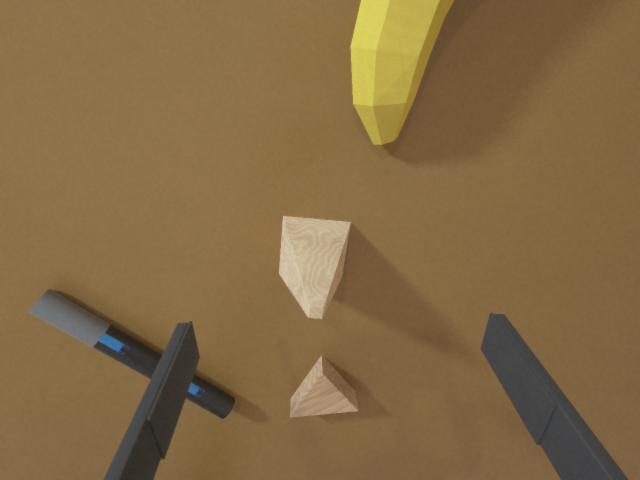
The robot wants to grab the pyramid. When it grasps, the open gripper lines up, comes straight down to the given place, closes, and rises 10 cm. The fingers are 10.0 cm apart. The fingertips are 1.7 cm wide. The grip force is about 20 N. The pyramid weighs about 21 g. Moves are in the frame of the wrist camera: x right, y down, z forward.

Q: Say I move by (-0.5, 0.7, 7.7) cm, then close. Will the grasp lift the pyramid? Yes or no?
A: No
